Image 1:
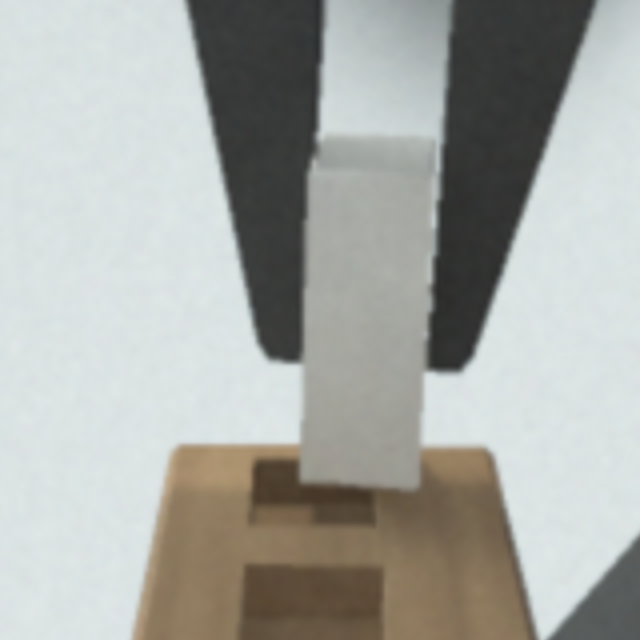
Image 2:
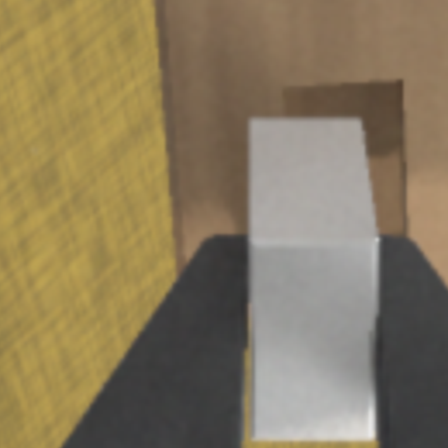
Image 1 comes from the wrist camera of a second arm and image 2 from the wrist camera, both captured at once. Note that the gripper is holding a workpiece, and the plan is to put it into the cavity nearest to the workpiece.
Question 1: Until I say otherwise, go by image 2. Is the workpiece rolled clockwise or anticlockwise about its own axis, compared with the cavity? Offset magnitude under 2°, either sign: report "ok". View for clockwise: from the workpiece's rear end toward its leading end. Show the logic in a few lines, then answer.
Across its leading end, its midline runs from (254, 207) to (354, 207)
Matched to the cavity, that would run from (254, 210) to (354, 204)
So it's rolled about 3° clockwise
Answer: Clockwise
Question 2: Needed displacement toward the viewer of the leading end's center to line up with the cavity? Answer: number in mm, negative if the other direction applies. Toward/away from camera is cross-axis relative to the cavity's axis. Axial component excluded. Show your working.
Image 2: leading end at (304, 207), cavity at (347, 178)
Image 1: leading end at (363, 455), cavity at (314, 490)
Let g be the gap along the axis, d the offset away from image 2's camera, and s the offset to the right in image 2
s ≈ -4.3 mm
In image 2 it looks 2.0 mm out along the axis: 0.4 g + 0.91 d + 0.03 s = 2.0
In image 1 it looks 3.0 mm out along the axis: 0.95 g + 0.31 d - 0.03 s = 3.0
Solving: g = 2.6 mm, d = 1.2 mm
Answer: 1.2
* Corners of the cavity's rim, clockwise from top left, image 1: (253, 457), (375, 458), (380, 527), (247, 525)
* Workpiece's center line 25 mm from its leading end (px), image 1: (374, 163)
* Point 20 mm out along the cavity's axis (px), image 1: (316, 259)
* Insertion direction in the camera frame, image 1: [0.00, 0.94, 0.35]
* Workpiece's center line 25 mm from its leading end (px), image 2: (312, 337)
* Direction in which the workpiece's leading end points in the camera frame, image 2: [0.00, -0.36, 0.93]
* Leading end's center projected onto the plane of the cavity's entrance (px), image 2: (302, 195)
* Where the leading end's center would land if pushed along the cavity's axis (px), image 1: (362, 485)
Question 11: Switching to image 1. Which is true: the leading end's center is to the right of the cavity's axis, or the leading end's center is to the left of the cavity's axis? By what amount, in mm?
Right, 4.1 mm
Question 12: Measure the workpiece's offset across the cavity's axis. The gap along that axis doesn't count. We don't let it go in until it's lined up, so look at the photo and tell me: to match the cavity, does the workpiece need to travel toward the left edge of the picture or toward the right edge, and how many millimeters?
Toward the left edge, 4.1 mm
